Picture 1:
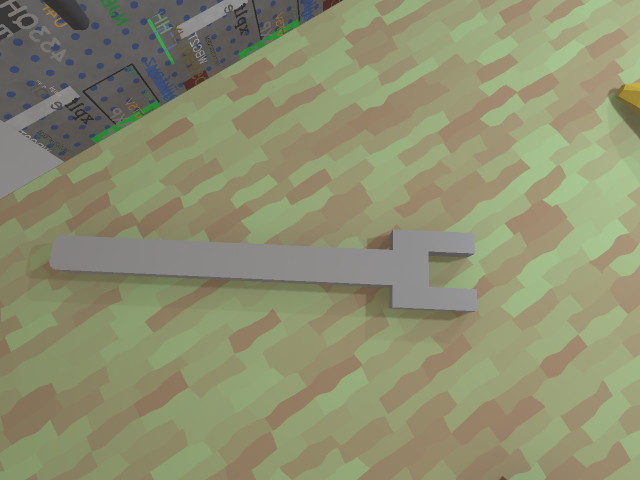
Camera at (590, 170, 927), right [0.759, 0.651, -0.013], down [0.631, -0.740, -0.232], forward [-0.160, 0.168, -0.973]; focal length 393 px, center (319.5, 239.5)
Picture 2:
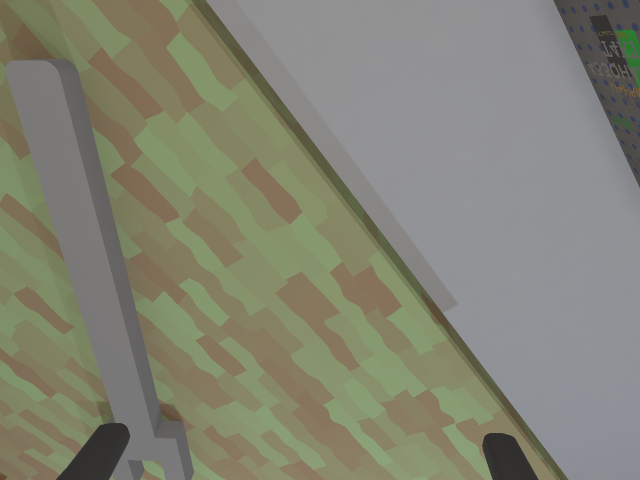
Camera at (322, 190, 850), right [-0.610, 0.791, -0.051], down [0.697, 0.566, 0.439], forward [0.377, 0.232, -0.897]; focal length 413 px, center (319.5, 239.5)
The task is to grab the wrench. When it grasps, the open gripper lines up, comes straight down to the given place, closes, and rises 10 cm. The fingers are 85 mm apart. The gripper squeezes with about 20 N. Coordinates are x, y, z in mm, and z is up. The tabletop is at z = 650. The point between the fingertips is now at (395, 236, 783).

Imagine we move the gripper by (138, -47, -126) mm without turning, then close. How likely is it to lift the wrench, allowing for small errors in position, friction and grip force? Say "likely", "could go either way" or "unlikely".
likely
